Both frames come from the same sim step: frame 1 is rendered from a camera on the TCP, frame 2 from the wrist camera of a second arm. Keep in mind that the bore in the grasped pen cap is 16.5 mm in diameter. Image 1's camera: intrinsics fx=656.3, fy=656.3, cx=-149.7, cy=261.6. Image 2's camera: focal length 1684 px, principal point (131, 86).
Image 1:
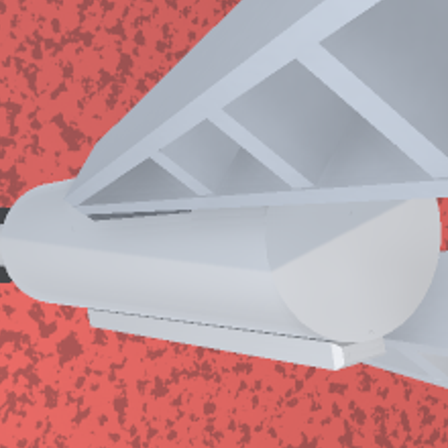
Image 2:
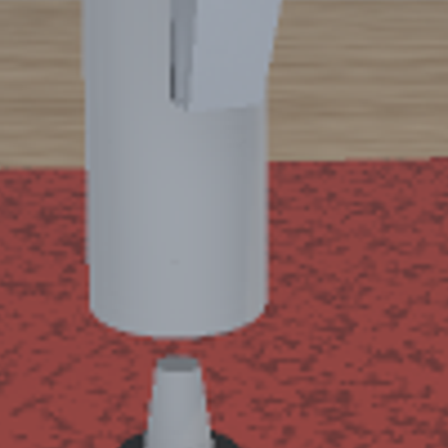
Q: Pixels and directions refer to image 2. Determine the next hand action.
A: It's lined up and straight, so push it straight on.
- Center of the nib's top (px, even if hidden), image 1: (33, 244)
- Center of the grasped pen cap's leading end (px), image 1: (54, 243)
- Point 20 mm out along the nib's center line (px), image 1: (107, 241)
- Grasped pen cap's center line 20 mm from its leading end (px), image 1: (139, 240)
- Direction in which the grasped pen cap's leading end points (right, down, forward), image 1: [-0.23, -0.01, 0.97]
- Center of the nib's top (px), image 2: (177, 364)
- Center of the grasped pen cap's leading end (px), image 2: (177, 305)
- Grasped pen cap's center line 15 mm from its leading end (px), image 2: (175, 168)
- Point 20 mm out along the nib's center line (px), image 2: (175, 183)
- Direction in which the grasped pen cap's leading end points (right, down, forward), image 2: [0.02, 0.97, 0.24]
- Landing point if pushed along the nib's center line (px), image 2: (177, 364)
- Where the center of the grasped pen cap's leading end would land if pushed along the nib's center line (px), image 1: (33, 244)
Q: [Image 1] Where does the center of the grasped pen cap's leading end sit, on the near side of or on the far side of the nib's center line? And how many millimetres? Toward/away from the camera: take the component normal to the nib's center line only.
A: 0.0 mm
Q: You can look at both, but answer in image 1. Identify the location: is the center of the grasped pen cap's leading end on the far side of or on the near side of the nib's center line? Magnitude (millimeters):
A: 0.0 mm
